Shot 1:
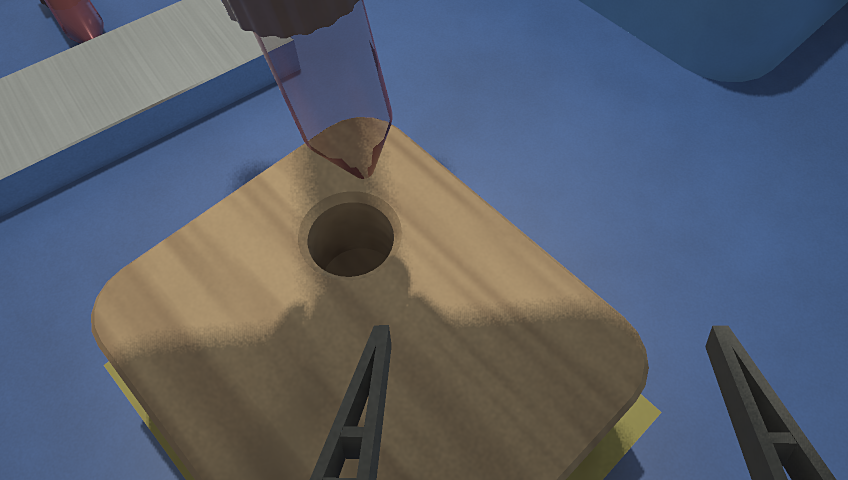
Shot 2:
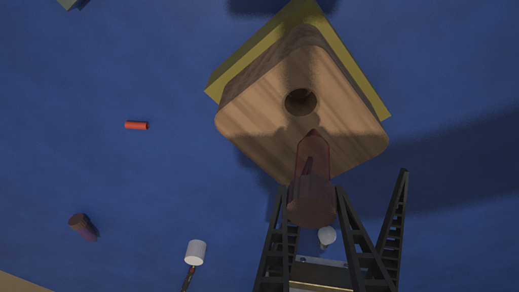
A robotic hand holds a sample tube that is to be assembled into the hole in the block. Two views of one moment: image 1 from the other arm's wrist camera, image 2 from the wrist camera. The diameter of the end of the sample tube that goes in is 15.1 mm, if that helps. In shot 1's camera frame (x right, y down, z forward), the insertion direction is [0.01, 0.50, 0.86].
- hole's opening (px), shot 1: (349, 234)
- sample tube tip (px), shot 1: (364, 170)
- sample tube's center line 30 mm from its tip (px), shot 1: (318, 44)
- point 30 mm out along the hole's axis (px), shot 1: (331, 144)
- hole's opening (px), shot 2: (300, 104)
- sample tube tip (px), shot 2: (313, 131)
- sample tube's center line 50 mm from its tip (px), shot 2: (310, 211)
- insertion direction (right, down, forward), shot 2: [0.05, -0.64, 0.76]
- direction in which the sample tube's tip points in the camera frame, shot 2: [0.18, -0.64, 0.75]
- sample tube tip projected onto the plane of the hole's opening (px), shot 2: (309, 106)
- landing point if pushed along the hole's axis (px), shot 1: (373, 238)

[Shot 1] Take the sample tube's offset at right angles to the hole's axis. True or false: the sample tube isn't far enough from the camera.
True

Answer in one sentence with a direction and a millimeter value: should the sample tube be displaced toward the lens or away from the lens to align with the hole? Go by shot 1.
It should be displaced 2.0 mm away from the lens.

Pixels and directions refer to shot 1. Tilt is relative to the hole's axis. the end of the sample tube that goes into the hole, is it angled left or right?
right

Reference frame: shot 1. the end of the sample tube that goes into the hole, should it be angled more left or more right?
left

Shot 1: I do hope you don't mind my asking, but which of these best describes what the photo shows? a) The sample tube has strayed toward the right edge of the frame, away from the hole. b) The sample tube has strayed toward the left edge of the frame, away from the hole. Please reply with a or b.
a

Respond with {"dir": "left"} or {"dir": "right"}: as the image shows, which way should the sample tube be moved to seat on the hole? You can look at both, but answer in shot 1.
{"dir": "left"}
